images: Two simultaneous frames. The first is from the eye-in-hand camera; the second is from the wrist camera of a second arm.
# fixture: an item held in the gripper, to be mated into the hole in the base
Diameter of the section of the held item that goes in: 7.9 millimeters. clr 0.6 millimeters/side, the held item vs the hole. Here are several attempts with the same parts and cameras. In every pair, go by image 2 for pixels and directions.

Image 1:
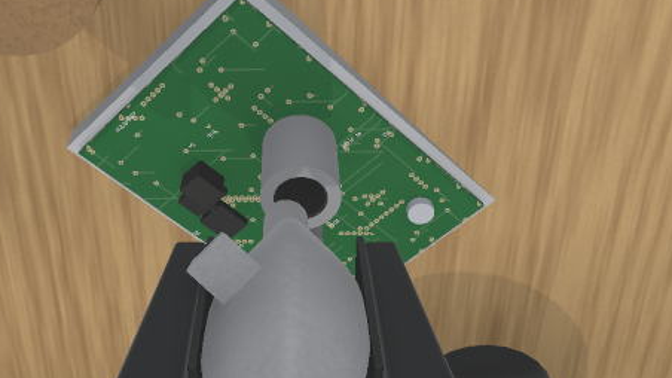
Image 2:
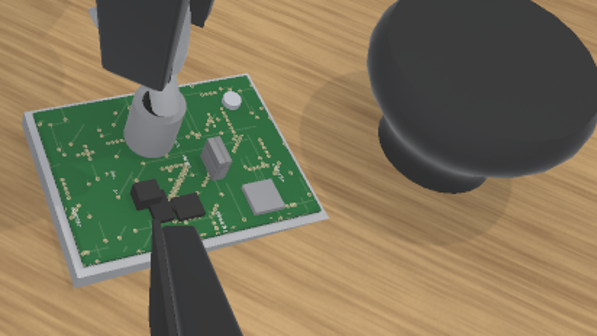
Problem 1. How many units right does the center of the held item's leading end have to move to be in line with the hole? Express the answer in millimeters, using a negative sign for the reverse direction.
-2.1
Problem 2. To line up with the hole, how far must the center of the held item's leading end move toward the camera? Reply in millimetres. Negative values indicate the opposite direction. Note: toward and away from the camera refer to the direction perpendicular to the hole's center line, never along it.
-3.1

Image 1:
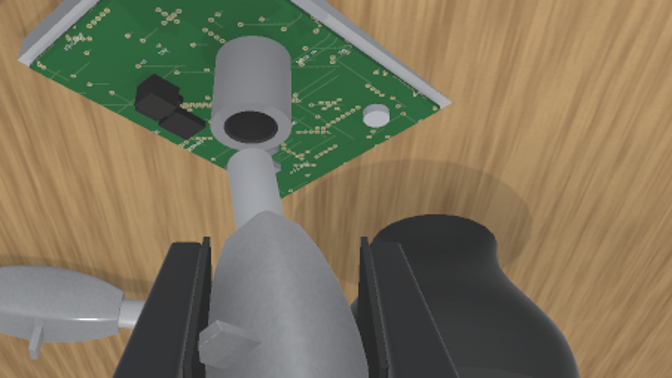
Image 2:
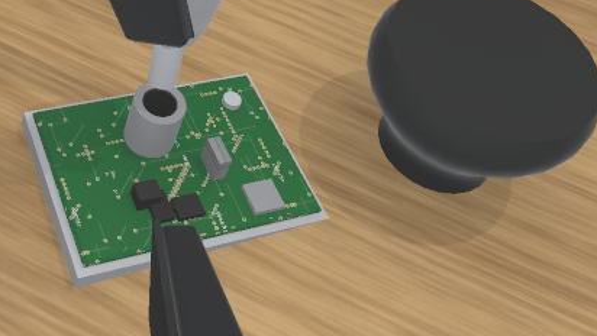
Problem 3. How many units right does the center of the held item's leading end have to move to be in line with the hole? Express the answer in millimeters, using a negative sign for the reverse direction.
1.3
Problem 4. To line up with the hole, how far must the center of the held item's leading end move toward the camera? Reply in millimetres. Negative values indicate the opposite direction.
0.3

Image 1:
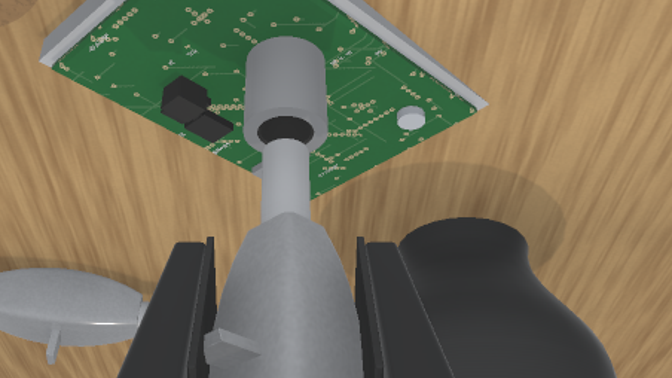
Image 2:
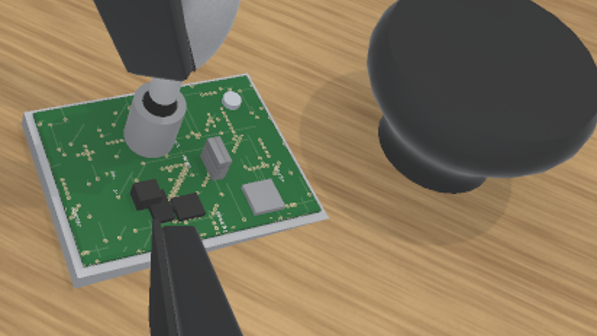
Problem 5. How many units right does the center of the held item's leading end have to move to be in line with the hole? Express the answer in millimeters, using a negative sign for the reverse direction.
0.0
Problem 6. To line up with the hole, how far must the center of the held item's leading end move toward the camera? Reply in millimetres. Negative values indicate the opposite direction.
0.0

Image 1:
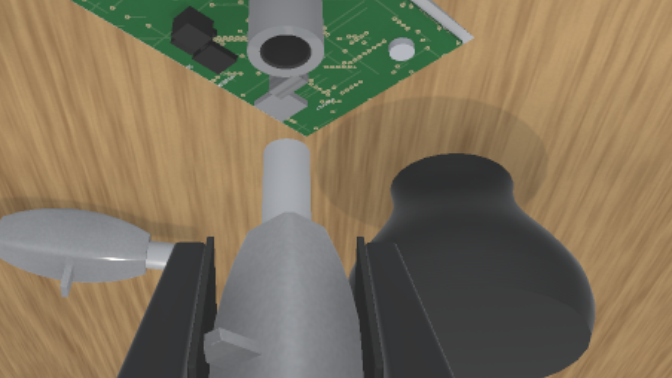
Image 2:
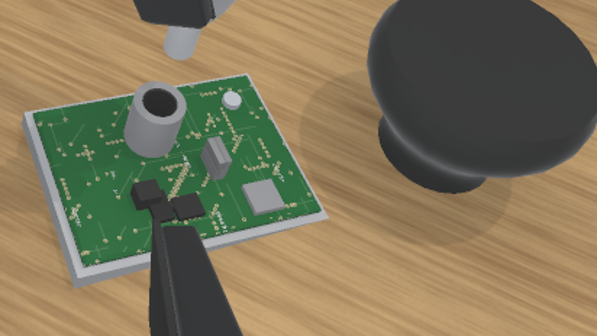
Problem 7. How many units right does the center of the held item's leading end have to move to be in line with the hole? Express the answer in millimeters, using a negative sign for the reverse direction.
-0.1
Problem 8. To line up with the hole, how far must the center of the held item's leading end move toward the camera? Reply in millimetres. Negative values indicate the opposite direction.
0.2
